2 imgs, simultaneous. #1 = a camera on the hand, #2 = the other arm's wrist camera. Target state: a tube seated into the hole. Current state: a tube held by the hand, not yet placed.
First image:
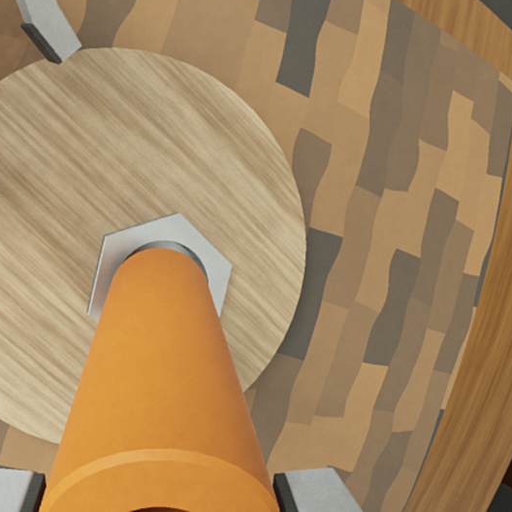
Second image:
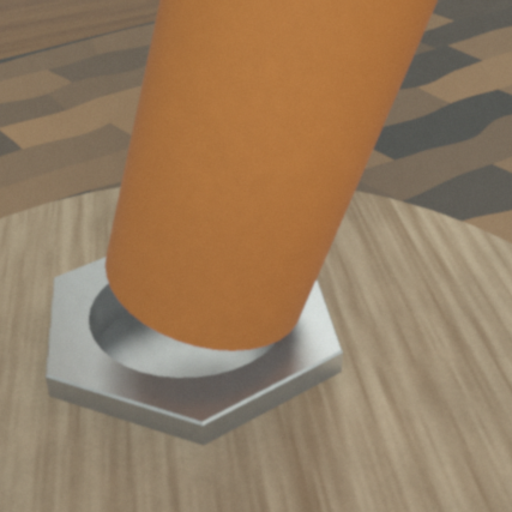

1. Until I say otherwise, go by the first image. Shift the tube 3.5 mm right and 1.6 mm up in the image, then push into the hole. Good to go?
Not yet. Tilt the tube's back end 14° right and 7° up in the image, pivoting on its tip. Then make that move, and guide it straight in.
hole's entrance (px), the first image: (162, 289)
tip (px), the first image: (159, 297)
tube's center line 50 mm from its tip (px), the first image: (159, 347)
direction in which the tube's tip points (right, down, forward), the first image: [0.00, -0.22, 0.98]
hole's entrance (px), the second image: (187, 311)
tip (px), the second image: (205, 278)
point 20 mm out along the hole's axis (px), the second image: (183, 223)
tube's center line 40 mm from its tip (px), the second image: (266, 85)
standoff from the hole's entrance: 8.4 mm
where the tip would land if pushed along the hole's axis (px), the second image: (206, 313)
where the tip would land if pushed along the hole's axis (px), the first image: (154, 293)
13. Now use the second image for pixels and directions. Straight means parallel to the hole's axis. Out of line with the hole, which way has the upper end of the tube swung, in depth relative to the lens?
Toward the lens
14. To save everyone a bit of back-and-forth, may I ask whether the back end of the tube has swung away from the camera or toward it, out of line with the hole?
Toward
